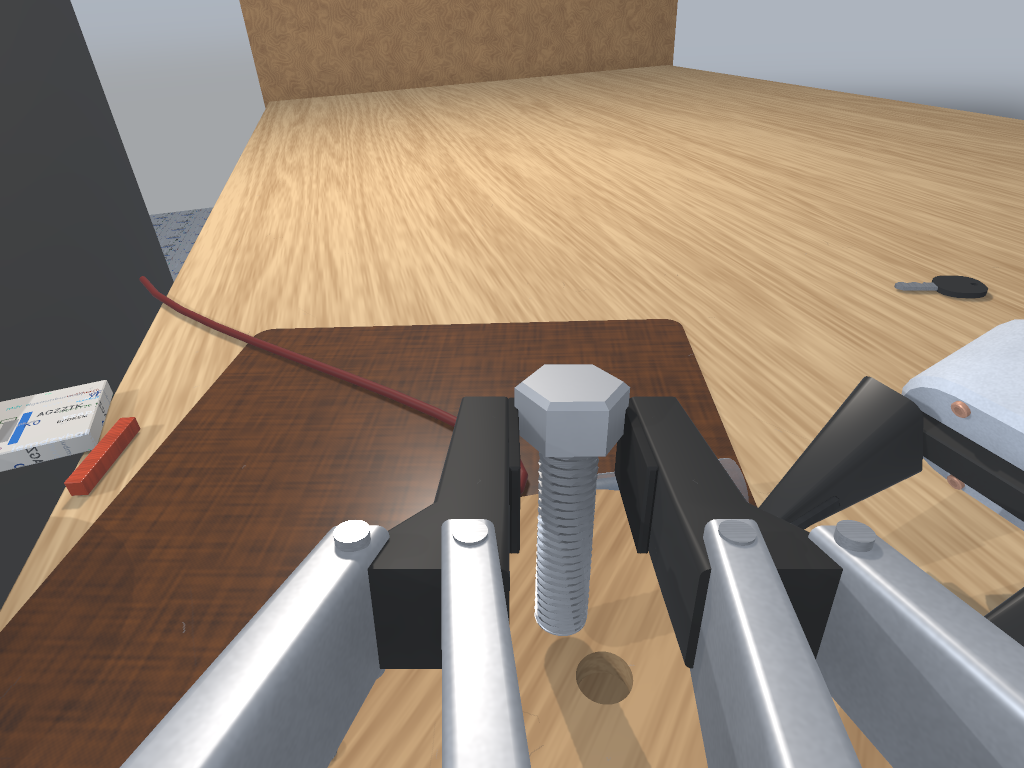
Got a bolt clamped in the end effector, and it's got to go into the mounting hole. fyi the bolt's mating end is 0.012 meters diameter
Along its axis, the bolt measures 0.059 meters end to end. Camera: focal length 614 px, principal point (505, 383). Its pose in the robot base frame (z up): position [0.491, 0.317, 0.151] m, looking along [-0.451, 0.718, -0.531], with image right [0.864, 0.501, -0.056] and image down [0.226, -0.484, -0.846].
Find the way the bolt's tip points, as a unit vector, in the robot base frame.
[0.01, -0.13, -0.99]

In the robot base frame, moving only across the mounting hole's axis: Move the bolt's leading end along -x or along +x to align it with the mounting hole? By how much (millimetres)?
+x, 12.8 mm

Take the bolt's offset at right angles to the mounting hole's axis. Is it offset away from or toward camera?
Away

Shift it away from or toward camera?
Toward

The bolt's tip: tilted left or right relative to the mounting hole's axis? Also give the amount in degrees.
Left, 2.4 deg

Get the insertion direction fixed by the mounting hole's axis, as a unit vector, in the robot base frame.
[0.00, 0.00, -1.00]

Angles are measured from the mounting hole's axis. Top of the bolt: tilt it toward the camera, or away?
Toward

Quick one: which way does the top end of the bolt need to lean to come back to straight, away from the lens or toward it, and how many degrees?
Toward the lens, 7.2°
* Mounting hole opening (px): (604, 677)
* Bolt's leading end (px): (560, 616)
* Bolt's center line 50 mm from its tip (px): (570, 423)
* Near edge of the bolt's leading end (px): (559, 636)
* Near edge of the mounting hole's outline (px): (604, 704)
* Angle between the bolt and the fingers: 90.0 deg
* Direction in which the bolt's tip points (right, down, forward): [0.00, 0.90, 0.43]
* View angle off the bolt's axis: 44.1 deg
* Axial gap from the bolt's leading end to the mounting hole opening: 6.6 mm
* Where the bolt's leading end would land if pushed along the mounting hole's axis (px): (560, 635)
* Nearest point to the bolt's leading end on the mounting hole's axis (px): (605, 658)
